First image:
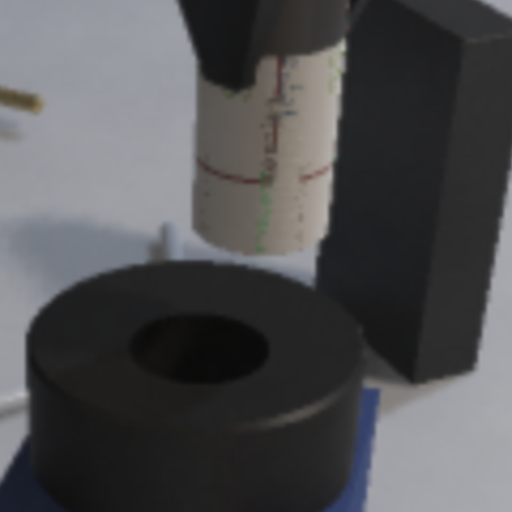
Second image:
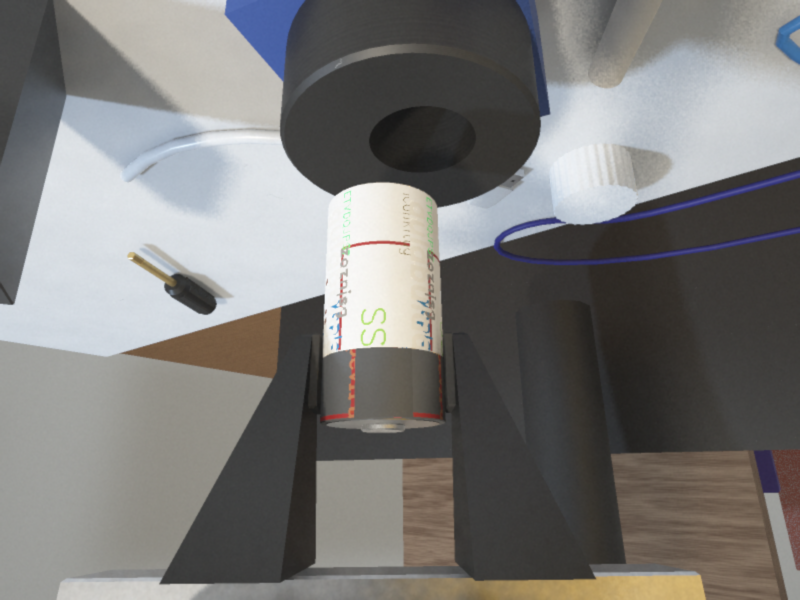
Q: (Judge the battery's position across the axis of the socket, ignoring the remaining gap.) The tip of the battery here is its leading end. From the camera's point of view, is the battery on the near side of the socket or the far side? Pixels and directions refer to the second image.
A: The near side.
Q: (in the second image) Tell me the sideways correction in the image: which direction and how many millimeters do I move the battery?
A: Right, 10.1 mm
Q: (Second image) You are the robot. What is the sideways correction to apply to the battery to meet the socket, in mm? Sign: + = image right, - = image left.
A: +10.1 mm
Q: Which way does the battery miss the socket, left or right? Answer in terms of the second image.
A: left
